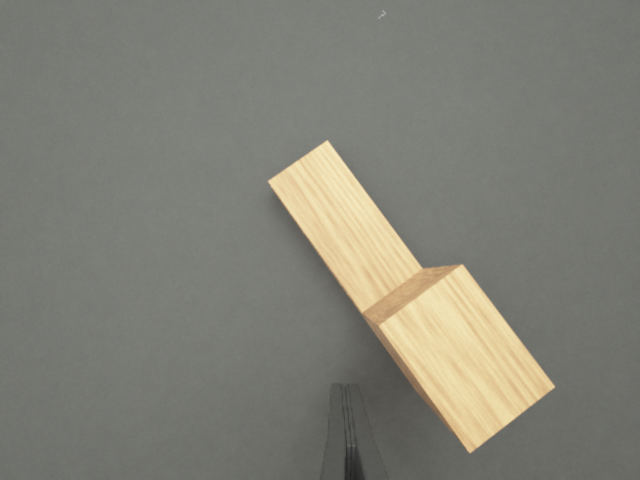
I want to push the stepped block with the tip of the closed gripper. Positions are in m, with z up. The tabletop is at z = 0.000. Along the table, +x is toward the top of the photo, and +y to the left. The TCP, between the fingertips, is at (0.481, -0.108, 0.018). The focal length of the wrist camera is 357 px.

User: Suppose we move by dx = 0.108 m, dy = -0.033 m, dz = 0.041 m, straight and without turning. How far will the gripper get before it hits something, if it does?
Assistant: About 0.024 m
